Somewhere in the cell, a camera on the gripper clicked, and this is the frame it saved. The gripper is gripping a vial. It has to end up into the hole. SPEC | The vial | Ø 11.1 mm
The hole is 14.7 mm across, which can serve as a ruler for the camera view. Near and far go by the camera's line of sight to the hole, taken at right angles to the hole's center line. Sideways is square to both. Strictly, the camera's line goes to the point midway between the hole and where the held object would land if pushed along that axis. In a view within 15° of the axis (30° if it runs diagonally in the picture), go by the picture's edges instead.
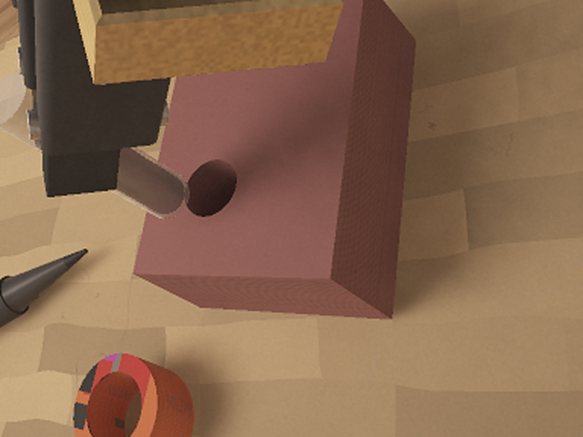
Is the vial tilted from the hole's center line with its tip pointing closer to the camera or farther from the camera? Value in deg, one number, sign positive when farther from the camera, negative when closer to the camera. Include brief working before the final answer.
If it were straight, the vial would be seen about 45° from end-on
It's seen about 44° from end-on
Its rear end leans 45 - 44 = 1° closer to the camera, so its tip points farther from the camera
=> 1

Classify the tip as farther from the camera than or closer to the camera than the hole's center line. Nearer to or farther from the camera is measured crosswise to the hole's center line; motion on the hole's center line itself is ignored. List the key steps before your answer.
Tip at (171, 197), hole at (210, 187)
Gap along the axis ≈ 7.3 mm
Pushed straight in, it lands at (190, 209)
Its miss has a component of 4.2 px farther from the camera
Scale that way ≈ 3.12 px/mm
Offset = 4.2 / 3.12 = 1.3 mm
=> farther

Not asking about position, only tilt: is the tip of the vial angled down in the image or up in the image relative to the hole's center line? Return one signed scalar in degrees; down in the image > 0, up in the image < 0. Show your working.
Tip at (171, 197)
50 mm back along its center line: (15, 103)
If it were straight, that would be at (14, 98)
The difference has a component of 3.5 px down in the image
At about 5.21 px/mm, that's 3.5 / 5.21 = 0.7 mm
Its rear end leans asin(0.7 / 50) = 1° that way, so its tip points up in the image
=> -1
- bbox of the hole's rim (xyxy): [184, 159, 236, 216]
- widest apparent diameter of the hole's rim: 62 px
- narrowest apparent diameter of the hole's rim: 46 px
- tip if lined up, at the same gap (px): (191, 175)
